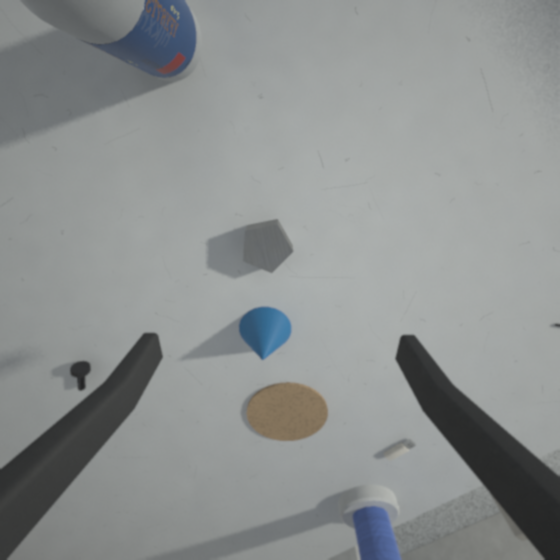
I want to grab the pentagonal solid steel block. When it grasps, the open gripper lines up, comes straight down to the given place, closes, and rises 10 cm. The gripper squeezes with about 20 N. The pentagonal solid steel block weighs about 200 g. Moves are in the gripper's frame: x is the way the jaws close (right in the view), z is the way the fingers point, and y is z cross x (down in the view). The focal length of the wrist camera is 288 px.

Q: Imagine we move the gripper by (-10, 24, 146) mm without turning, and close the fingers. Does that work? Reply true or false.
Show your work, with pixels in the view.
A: Open fingertips: (212, 266) and (325, 267)
Their height above the table: 4 mm
Way in: clear.
The fingers overlap it by 14 mm from their tips.
They only catch its edge, so the first finger pushes it aside.
Answer: false

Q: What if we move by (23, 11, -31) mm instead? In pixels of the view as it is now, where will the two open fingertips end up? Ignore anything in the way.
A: (196, 423) and (483, 425)

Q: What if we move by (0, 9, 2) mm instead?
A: (165, 358) and (392, 360)

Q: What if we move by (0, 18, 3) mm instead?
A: (169, 371) and (388, 373)

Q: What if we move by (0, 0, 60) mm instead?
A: (195, 285) and (363, 287)

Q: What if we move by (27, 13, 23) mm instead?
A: (230, 338) and (427, 340)

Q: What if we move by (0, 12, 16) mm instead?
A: (176, 343) and (381, 345)

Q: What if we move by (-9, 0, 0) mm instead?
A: (140, 346) and (377, 347)

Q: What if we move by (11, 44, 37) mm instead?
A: (211, 364) and (381, 365)
